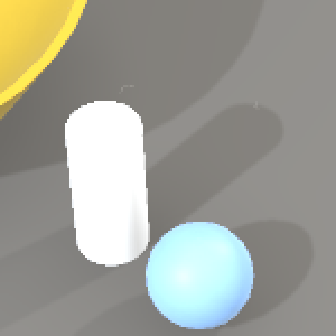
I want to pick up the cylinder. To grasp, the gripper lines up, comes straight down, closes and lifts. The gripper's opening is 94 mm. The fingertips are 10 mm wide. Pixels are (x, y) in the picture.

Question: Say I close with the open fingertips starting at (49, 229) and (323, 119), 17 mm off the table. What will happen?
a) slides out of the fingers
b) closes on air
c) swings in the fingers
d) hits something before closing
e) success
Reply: e
